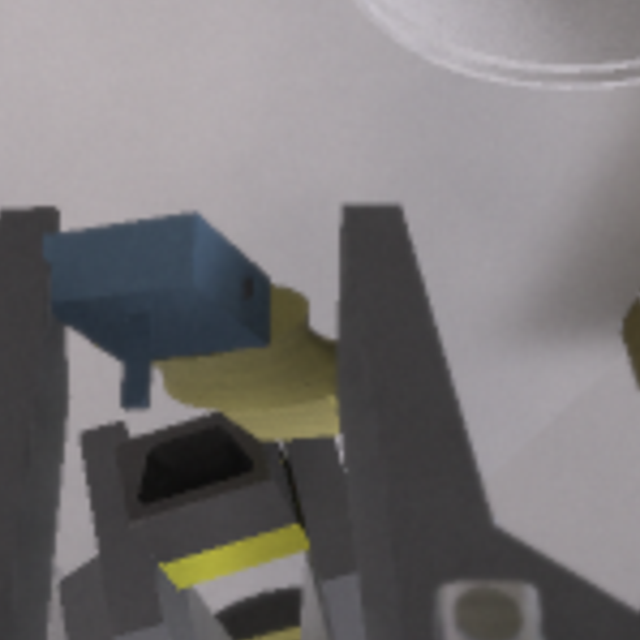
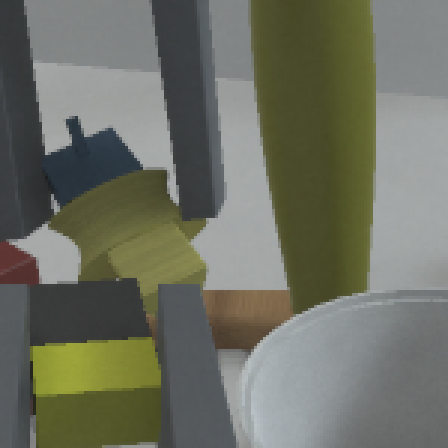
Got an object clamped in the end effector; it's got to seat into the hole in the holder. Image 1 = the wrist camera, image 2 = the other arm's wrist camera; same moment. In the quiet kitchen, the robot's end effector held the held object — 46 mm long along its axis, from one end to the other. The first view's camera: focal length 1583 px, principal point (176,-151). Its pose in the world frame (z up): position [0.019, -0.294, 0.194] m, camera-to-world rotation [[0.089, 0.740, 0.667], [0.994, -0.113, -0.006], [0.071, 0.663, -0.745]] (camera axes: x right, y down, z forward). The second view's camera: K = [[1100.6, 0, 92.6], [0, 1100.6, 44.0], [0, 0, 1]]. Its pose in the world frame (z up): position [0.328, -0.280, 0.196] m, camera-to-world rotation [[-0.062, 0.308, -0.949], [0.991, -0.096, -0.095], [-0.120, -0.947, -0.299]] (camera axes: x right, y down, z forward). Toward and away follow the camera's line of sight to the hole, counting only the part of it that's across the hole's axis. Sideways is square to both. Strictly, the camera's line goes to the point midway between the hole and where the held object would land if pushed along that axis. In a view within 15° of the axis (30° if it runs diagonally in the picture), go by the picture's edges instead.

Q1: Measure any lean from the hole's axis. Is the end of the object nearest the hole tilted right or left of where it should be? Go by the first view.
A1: right
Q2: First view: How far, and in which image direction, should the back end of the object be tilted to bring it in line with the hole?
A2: 12° to the right
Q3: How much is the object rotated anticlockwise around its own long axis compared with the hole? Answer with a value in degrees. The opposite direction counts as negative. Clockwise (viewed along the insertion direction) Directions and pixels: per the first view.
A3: -16
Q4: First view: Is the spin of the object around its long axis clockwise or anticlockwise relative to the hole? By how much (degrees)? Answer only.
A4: clockwise, 16 degrees
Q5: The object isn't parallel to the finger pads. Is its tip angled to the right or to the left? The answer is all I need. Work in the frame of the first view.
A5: right
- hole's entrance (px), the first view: (191,461)
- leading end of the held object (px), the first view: (315,412)
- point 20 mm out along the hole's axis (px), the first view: (145,393)
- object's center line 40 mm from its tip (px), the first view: (146,282)
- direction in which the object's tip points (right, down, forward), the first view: [0.44, 0.55, 0.71]
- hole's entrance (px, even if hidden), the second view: (81,305)
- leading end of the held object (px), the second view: (175,295)
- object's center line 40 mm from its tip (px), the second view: (89,171)
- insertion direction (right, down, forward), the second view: [0.11, 0.40, -0.91]
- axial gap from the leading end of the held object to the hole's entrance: 1.6 mm
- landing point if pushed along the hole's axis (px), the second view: (177,302)
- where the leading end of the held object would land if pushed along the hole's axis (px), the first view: (317,417)
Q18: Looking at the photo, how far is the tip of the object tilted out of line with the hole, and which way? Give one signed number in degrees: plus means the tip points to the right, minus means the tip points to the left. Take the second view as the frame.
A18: 13°
